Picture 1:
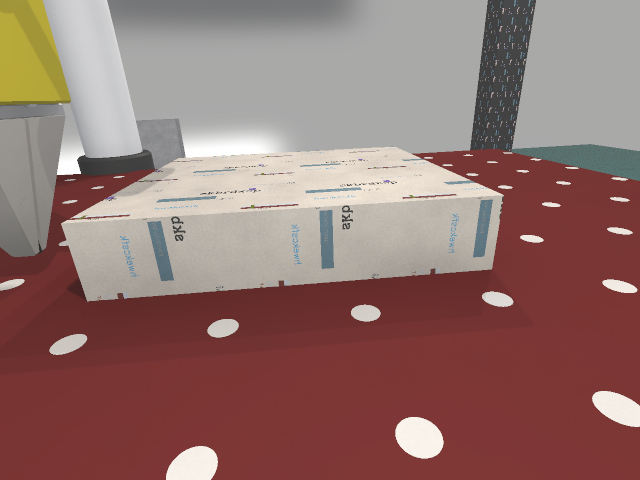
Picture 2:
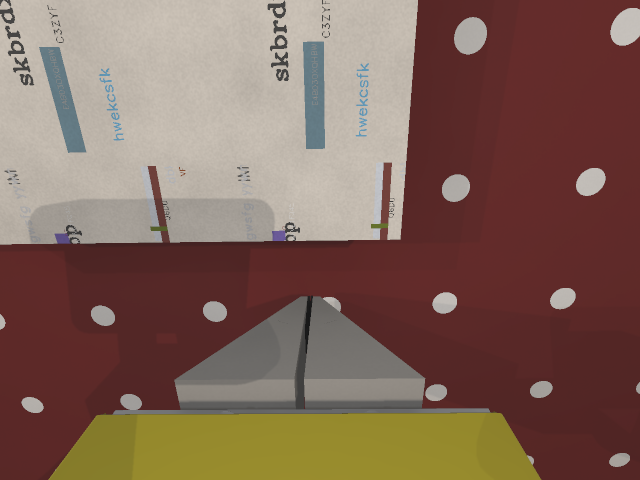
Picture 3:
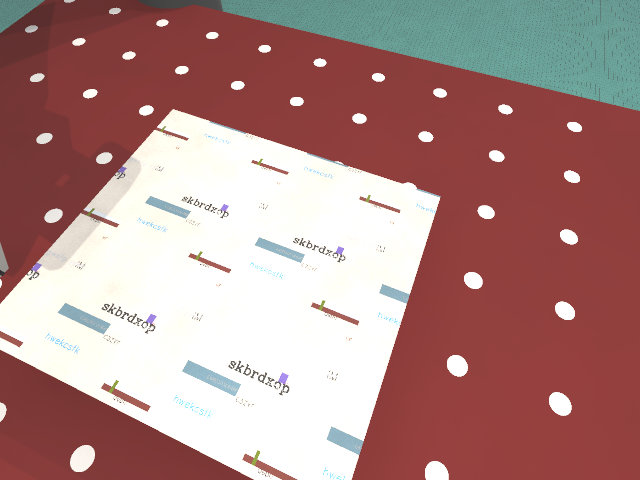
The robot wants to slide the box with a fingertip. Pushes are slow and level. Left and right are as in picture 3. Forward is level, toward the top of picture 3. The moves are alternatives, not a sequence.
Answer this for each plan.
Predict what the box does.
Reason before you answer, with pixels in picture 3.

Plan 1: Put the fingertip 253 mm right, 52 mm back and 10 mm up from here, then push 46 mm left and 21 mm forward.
Center of mass: (238, 272)
Path: (436, 358) to (345, 317)
The line of the push goes through the center of mass.
That leaves almost no lever to turn it.
Answer: It slides along with almost no turn.

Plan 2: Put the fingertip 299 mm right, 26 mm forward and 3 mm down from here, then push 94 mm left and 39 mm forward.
Center of mass: (238, 272)
Path: (483, 239) to (337, 189)
Looking along the push, its line passes 85 mm right of the center of mass.
Pushing on the right turns it counterclockwise.
Answer: It slides, and turns counterclockwise by about 25° (seen from above).

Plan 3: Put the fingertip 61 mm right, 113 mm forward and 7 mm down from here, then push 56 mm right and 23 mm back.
Center of mass: (238, 272)
Path: (147, 141) to (216, 165)
Looking along the push, its line passes 74 mm left of the center of mass.
Pushing on the left turns it clockwise.
Answer: It slides, and turns clockwise by about 10° (seen from above).
